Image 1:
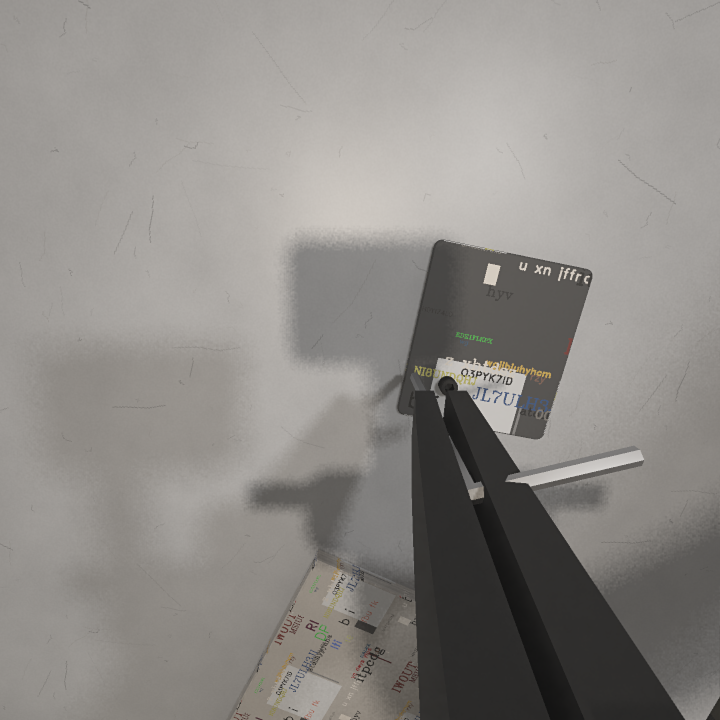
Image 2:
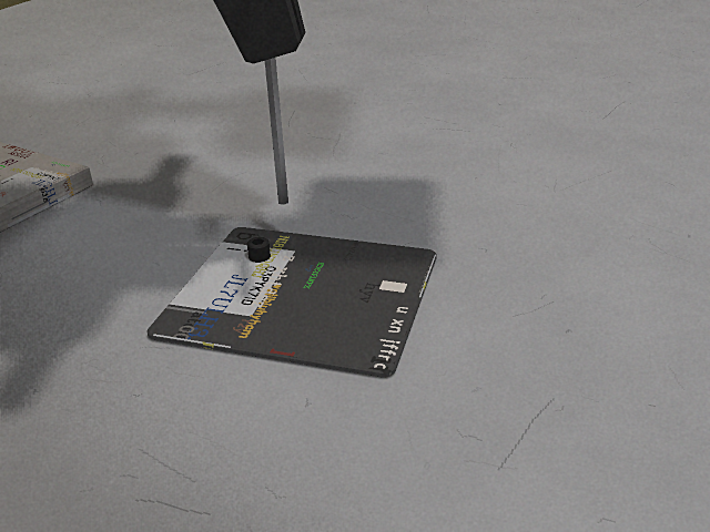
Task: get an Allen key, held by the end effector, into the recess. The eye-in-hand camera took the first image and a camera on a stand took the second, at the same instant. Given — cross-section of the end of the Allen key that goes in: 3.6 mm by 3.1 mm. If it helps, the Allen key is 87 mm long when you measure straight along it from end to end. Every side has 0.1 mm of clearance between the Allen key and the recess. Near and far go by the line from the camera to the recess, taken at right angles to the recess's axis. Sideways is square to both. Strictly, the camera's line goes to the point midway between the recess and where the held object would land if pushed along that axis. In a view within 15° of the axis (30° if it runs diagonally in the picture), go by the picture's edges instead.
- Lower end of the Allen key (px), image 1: (414, 376)
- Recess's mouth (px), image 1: (449, 388)
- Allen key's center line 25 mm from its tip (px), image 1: (424, 397)
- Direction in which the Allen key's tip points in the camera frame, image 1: [0.00, -0.23, 0.97]
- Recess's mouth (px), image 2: (257, 241)
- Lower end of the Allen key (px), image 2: (283, 202)
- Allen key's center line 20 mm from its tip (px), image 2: (277, 142)
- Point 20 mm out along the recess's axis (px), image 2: (250, 181)
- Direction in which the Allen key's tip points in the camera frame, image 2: [0.03, 0.85, 0.53]
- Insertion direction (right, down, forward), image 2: [0.03, 0.85, 0.53]
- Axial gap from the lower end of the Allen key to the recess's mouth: 6.2 mm
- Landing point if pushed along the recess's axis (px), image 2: (285, 219)
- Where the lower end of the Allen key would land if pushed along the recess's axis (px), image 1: (412, 372)
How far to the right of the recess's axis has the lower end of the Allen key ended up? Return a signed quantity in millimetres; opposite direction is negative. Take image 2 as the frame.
9.0
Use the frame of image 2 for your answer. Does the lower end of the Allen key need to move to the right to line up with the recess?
No
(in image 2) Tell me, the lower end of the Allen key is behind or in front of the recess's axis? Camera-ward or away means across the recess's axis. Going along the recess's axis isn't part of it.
Behind
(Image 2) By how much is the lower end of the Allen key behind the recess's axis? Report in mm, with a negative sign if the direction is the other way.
12.1
